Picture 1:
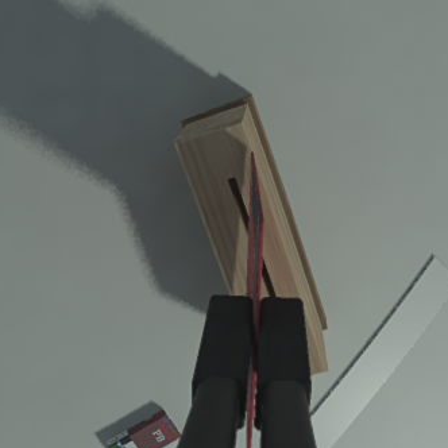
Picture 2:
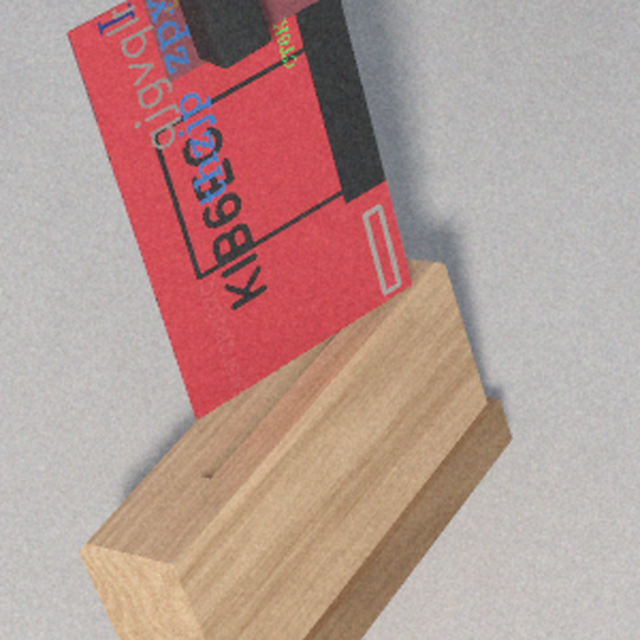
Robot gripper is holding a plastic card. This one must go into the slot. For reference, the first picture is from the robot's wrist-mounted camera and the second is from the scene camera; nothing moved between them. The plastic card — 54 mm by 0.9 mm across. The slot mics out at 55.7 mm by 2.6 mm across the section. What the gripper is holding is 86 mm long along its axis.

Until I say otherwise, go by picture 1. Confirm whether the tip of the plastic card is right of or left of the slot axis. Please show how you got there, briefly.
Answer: Leading end at (249, 232), slot at (258, 255)
Gap along the axis ≈ 2.2 mm
Pushed straight in, it lands at (249, 230)
Its miss has a component of 10.0 px left
Scale that way ≈ 3.0 px/mm
Offset = 10.0 / 3.0 = 3.3 mm
Answer: Left
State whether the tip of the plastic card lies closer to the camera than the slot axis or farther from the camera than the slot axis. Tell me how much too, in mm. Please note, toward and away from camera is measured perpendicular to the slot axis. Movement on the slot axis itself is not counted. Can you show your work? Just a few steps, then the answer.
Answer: Picture 1: leading end at (249, 232), slot at (258, 255)
Picture 2: leading end at (306, 350), slot at (285, 386)
Let g be the gap along the axis, d the offset away from picture 1's camera, and s the offset to the right in picture 1
s ≈ -3.3 mm
In picture 1 it looks -7.1 mm out along the axis: 0.34 g + 0.94 d + 0.02 s = -7.1
In picture 2 it looks 5.3 mm out along the axis: 0.83 g - 0.21 d - 0.52 s = 5.3
Solving: g = 2.2 mm, d = -8.3 mm
Answer: Closer, 8.3 mm
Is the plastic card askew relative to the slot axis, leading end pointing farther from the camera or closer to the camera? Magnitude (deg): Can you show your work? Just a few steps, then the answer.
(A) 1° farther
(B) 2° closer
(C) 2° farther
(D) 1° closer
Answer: Leading end at (249, 232)
50 mm back along its center line: (252, 287)
If it were straight, that would be at (243, 293)
The difference has a component of 6.3 px closer to the camera
At about 3.59 px/mm, that's 6.3 / 3.59 = 1.8 mm
Its tail end leans asin(1.8 / 50) = 2° that way, so its leading end points farther from the camera
Answer: C
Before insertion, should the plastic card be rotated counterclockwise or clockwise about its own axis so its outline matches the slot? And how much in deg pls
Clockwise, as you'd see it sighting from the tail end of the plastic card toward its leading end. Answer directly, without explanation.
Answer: Counterclockwise, 20°
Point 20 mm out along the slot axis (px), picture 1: (256, 277)
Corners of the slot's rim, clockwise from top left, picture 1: (227, 179), (234, 176), (286, 325), (278, 327)
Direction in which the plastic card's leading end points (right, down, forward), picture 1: [0.10, -0.15, 0.98]
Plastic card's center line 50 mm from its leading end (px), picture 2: (244, 137)
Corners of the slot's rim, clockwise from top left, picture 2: (353, 302), (364, 303), (210, 478), (200, 476)
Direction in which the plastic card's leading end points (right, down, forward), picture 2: [0.24, 0.80, 0.55]
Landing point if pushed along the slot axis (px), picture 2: (309, 359)
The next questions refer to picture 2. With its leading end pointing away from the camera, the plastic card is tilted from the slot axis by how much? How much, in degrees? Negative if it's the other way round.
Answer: 2
